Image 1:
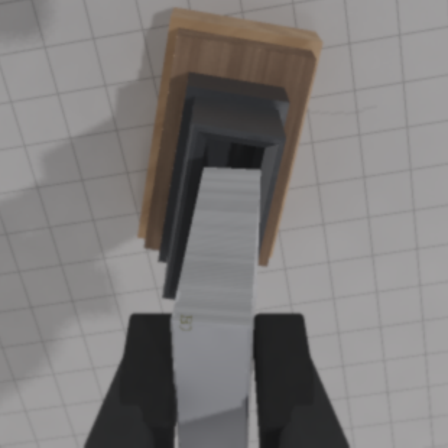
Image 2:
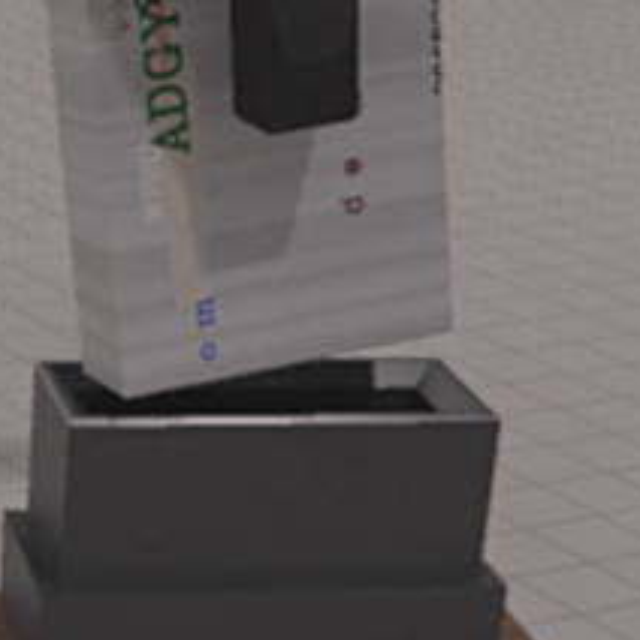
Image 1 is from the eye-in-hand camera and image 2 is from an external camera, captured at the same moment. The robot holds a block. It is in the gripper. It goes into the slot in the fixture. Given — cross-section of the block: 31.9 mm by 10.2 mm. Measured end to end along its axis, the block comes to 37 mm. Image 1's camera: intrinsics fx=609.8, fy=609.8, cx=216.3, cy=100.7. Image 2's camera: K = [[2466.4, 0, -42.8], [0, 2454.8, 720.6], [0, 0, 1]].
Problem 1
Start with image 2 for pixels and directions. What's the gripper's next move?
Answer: Swing the block's back end 9 deg right, pivoting on its leading end. Roll it 10 deg clockwise, as seen from its back end. Shift the block 2.2 mm away from the camera. Then slide it straight in.
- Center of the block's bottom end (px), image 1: (231, 237)
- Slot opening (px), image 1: (221, 223)
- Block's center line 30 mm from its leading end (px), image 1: (216, 369)
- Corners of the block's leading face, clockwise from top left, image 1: (204, 166), (260, 169), (256, 301), (206, 298)
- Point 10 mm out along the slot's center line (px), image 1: (221, 252)
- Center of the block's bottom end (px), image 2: (268, 353)
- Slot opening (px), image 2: (263, 387)
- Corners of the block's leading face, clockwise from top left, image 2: (83, 375), (400, 311), (453, 332), (124, 399)
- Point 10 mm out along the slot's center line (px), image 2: (273, 281)
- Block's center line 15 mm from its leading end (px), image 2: (255, 189)
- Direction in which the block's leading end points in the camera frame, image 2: [0.12, 0.92, 0.38]
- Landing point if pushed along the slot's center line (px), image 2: (264, 394)
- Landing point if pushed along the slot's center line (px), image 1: (231, 227)
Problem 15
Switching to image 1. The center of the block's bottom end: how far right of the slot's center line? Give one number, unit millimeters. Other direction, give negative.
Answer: 2.0
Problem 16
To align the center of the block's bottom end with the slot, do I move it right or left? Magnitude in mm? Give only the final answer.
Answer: Left, 2.0 mm
